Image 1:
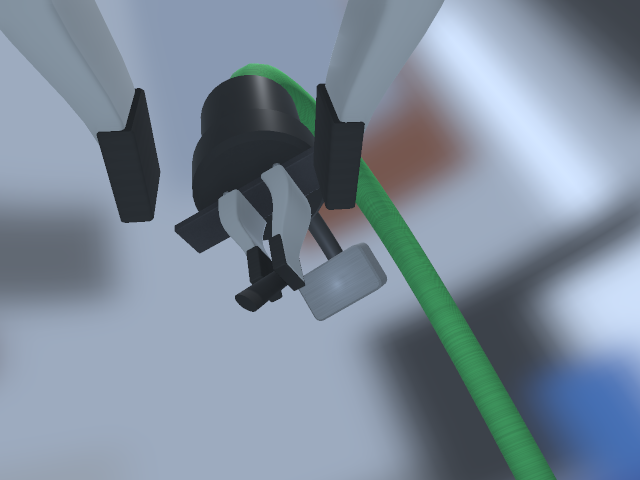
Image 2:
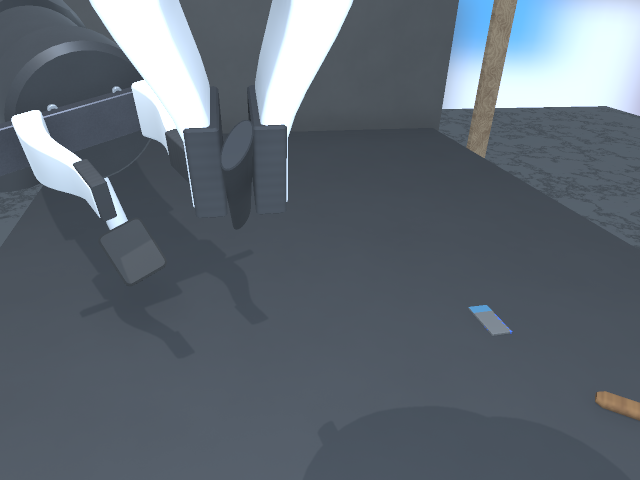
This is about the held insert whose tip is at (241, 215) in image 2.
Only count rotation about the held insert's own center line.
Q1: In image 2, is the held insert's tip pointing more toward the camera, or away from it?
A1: Away

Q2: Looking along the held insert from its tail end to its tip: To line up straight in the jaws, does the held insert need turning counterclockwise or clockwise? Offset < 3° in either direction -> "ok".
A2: Counterclockwise

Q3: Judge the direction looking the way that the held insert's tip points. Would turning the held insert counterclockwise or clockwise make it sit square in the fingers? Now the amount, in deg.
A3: 29° counterclockwise
